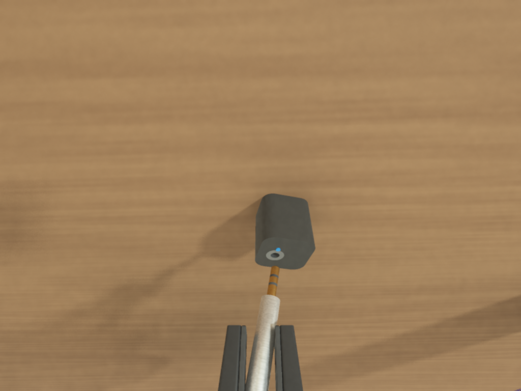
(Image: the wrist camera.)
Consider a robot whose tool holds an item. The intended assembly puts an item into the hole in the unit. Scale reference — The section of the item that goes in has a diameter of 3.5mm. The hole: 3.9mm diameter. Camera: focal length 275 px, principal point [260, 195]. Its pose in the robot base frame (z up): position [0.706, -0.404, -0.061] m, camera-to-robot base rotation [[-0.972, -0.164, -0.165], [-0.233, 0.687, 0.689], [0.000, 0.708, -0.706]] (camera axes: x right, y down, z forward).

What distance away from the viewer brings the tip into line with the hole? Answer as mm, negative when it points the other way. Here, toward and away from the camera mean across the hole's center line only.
1.2
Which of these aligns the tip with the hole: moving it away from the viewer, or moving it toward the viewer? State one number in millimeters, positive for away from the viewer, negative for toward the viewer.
1.2
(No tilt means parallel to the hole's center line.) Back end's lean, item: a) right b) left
b
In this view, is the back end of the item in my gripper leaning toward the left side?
Yes
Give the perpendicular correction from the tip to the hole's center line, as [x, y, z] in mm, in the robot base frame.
[-0.3, 1.2, 0.0]
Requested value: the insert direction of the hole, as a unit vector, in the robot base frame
[0.00, 0.00, -1.00]
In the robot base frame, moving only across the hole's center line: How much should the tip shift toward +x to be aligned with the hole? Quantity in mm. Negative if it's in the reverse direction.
-0.3
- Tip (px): [275, 267]
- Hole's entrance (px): [275, 255]
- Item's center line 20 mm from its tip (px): [268, 315]
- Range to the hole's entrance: 12.3 cm
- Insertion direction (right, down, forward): [0.00, -0.71, 0.71]
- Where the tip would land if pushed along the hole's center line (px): [275, 253]
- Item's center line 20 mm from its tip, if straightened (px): [277, 315]
